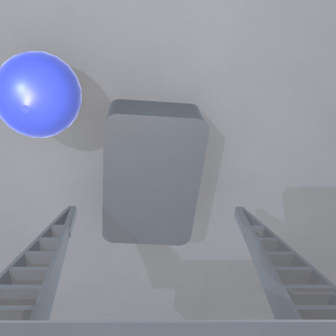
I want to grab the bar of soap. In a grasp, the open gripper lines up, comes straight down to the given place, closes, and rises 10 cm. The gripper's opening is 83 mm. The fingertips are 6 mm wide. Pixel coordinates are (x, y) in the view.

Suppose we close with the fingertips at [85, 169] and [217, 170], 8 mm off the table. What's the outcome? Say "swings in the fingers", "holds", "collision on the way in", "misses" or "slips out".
holds
